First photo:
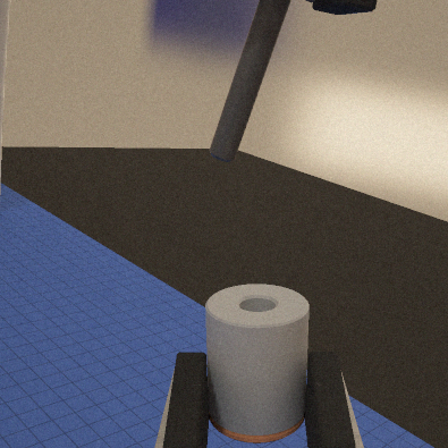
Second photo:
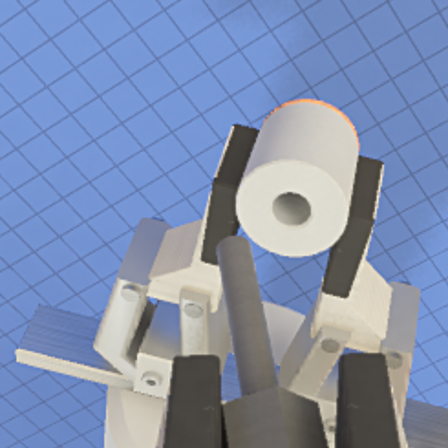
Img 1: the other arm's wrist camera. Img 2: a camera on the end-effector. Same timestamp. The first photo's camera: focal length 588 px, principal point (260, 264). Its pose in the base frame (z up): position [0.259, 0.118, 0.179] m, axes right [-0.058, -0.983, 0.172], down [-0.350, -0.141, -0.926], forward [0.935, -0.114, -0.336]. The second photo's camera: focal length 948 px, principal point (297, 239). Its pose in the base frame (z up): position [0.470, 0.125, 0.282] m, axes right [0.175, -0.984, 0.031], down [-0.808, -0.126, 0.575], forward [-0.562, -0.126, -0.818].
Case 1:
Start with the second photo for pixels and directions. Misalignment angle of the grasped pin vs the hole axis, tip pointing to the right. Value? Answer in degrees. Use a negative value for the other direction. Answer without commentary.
-20
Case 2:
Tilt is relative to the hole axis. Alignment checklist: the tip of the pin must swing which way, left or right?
right
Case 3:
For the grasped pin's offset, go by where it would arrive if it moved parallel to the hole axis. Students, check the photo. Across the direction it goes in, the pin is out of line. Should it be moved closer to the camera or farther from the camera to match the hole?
Farther
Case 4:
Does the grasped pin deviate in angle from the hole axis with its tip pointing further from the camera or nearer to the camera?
Nearer
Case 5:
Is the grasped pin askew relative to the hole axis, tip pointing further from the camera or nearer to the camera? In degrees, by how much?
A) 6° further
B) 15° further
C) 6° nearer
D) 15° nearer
C
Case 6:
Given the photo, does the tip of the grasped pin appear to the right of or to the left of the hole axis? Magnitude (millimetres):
8.0 mm left
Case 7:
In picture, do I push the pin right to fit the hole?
Yes
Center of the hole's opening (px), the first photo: (257, 302)
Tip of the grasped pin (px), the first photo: (220, 157)
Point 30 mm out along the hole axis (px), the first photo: (258, 160)
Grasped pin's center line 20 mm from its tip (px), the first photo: (253, 63)
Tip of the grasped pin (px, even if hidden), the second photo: (233, 244)
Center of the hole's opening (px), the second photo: (291, 210)
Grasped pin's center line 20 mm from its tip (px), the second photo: (250, 339)
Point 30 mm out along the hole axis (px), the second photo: (266, 305)
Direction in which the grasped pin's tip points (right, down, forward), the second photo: [-0.18, -0.69, 0.70]
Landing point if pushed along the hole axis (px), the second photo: (262, 159)
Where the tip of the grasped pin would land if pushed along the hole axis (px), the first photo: (223, 285)
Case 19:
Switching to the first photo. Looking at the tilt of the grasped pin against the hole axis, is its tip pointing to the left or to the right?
Left
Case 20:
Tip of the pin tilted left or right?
Left
